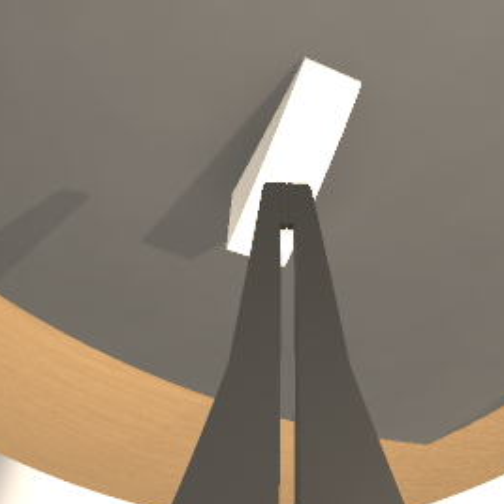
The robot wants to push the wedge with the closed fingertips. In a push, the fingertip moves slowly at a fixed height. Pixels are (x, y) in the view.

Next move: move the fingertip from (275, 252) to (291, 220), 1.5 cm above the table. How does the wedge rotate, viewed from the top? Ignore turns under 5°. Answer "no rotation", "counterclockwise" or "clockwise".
no rotation
